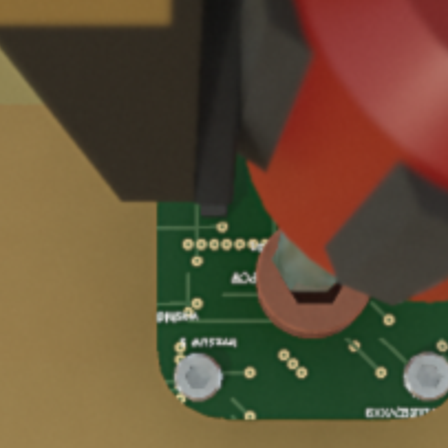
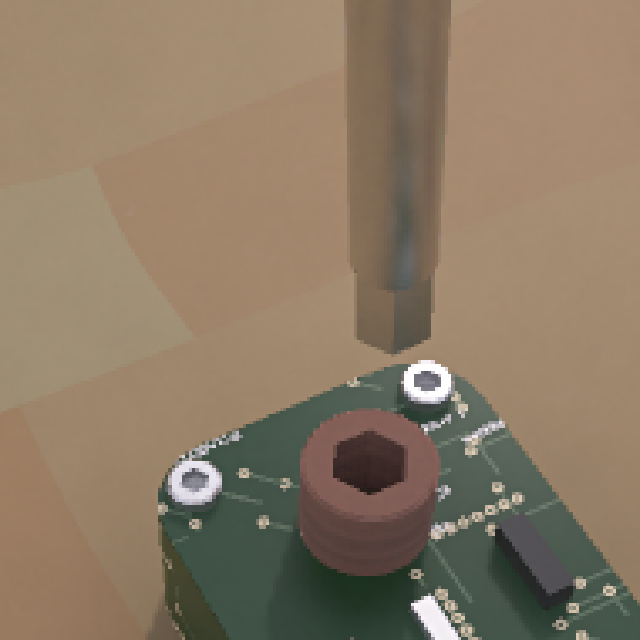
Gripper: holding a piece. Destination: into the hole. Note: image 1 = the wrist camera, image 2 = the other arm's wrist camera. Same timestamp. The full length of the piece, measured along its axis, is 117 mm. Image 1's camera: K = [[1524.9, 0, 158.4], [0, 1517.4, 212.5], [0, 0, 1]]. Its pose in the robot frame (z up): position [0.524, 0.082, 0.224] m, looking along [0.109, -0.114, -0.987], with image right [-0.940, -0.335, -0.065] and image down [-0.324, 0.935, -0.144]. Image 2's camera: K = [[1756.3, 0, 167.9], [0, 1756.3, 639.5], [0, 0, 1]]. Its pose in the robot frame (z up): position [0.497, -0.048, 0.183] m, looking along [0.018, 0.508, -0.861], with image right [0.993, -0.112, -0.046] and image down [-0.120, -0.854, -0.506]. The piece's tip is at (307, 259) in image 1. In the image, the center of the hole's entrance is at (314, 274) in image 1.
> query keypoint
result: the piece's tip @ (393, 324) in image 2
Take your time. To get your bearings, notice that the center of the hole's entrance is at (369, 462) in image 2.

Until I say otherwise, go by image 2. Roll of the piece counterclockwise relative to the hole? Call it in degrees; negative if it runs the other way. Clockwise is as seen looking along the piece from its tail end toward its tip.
0

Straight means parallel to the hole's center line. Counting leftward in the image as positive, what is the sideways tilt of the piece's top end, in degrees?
3°

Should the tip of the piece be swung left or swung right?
It should be swung left.

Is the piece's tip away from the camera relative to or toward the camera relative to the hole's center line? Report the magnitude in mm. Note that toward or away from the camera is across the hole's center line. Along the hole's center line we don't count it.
Away, 1.2 mm

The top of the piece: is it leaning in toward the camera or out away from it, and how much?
In toward the camera, 2 degrees

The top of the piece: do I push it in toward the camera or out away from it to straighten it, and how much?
Out away from the camera, 2 degrees
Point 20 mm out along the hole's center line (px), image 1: (321, 256)
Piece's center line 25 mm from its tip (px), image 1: (332, 229)
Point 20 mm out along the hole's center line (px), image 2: (380, 339)
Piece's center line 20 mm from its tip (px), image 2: (395, 178)
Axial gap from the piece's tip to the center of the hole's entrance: 20.8 mm
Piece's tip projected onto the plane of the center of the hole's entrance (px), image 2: (380, 453)
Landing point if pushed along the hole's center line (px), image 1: (302, 278)

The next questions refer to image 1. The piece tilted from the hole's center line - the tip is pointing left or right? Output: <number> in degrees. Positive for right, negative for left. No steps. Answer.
-4

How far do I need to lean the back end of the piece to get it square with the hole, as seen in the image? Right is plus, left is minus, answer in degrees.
-4°

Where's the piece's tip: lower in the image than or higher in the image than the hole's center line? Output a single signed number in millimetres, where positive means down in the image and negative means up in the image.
0.4
